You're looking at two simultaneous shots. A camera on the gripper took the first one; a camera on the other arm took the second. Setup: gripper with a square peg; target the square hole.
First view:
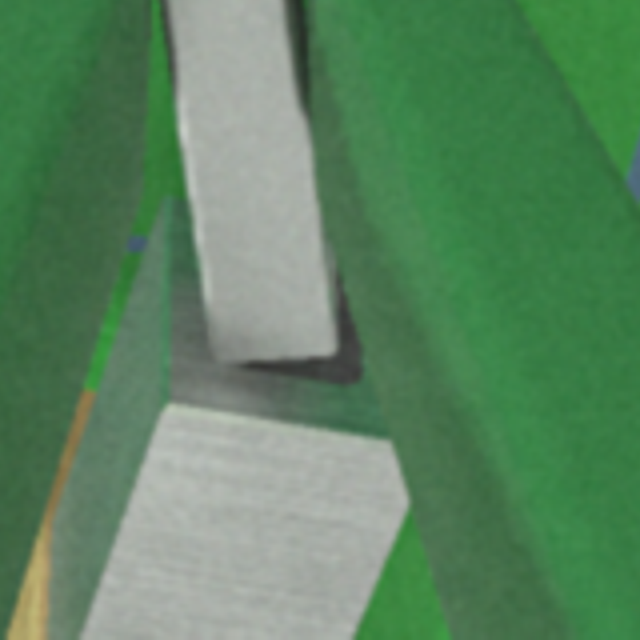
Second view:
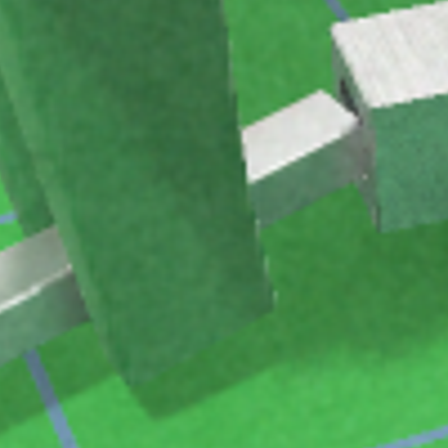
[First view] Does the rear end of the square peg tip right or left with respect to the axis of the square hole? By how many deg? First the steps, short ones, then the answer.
Tip at [274, 307]
20 mm back along its center line: [240, 56]
If it were straight, that would be at [364, 70]
The difference has a component of 120.1 px left
At about 17.17 px/mm, that's 120.1 / 17.17 = 7.0 mm
Its rear end leans asin(7.0 / 20) = 20° that way, so its tip points right
Answer: Left, 20°
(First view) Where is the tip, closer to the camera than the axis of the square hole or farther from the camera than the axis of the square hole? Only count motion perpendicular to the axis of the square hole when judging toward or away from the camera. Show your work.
The first view: tip at [274, 307], square hole at [292, 317]
The second view: tip at [342, 133], square hole at [353, 129]
Let g be the gap along the axis, d the offset away from the first view's camera, and s the offset to the right in the first view
s ≈ -1.2 mm
In the first view it looks 0.1 mm out along the axis: 0.69 g + 0.72 d = 0.1
In the second view it looks 1.2 mm out along the axis: 0.98 g + 0.15 d + 0.11 s = 1.2
Solving: g = 1.6 mm, d = -1.4 mm
Answer: Closer
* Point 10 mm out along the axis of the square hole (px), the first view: [335, 203]
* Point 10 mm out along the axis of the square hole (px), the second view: [263, 147]
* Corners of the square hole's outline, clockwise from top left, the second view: [340, 73], [362, 118], [366, 185], [344, 139]
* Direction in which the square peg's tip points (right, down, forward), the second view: [0.81, -0.44, 0.38]
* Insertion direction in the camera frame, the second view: [0.97, -0.21, 0.14]
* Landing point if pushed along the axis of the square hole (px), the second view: [356, 130]
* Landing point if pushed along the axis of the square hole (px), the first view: [268, 325]
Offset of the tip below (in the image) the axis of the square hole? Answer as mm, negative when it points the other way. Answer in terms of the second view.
+0.2
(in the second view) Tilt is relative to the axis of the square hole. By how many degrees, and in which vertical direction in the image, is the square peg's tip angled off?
14° up
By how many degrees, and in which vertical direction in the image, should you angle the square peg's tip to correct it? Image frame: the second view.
14° down
